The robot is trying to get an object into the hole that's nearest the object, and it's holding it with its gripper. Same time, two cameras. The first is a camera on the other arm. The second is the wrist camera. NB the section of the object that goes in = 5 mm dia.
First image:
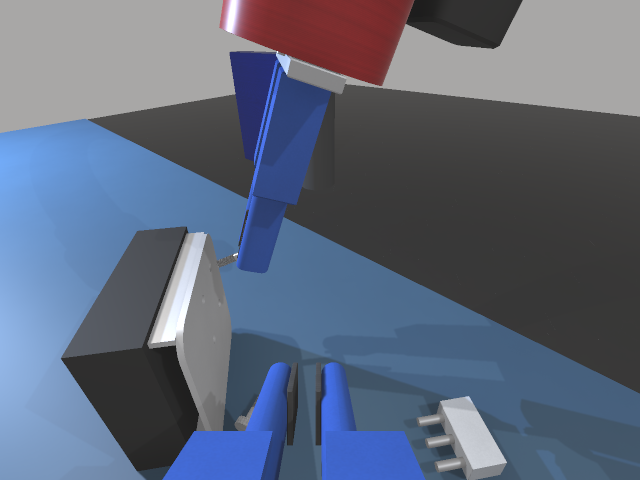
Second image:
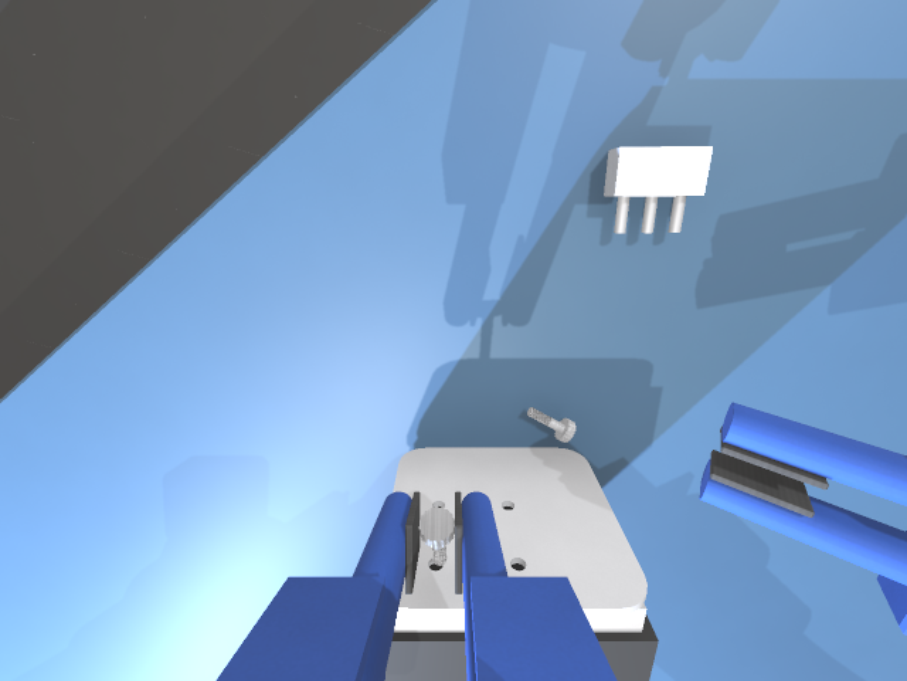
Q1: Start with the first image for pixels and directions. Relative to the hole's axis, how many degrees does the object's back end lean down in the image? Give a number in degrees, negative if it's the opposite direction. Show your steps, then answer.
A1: Leading end at x=218, y=264
10 mm back along its center line: x=232, y=258
If it were straight, that would be at x=234, y=262
The difference has a component of 4.2 px up in the image
At about 1.6 px/mm, that's 4.2 / 1.6 = 2.6 mm
Its back end leans asin(2.6 / 10) = 15° that way, so its leading end points down in the image
=> -15

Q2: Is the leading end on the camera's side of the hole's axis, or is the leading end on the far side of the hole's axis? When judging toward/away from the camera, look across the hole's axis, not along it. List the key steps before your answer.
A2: The first image: leading end at x=218, y=264, hole at x=210, y=267
The second image: leading end at x=440, y=559, hole at x=435, y=563
Let g be the gap along the axis, d the offset away from the first image's camera, and s the offset downward in the first image
s ≈ -1.3 mm
In the first image it looks 4.7 mm out along the axis: 0.98 g + 0.21 d = 4.7
In the second image it looks 1.6 mm across the axis (right is positive): -0.78 d + 0.62 s = 1.6
Solving: g = 5.5 mm, d = -3.1 mm
=> camera's side

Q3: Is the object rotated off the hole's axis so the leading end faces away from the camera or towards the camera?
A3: away

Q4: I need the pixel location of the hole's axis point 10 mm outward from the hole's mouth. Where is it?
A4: x=226, y=265

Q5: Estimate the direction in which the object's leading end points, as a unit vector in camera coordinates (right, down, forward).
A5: [-0.93, 0.37, 0.04]

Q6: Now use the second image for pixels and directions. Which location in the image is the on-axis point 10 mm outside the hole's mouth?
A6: x=435, y=543

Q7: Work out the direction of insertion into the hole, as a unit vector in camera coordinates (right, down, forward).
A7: [0.00, 0.94, 0.34]

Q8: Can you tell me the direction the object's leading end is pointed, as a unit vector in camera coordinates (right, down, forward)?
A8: [0.02, 0.79, 0.61]

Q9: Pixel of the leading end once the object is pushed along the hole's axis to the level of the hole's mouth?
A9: x=440, y=570

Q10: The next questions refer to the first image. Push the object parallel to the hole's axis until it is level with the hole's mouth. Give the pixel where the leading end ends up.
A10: x=209, y=265

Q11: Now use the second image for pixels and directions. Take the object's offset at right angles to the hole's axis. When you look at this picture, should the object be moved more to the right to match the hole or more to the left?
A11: left

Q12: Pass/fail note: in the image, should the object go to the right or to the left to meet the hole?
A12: To the left

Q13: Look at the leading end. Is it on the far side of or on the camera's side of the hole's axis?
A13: camera's side
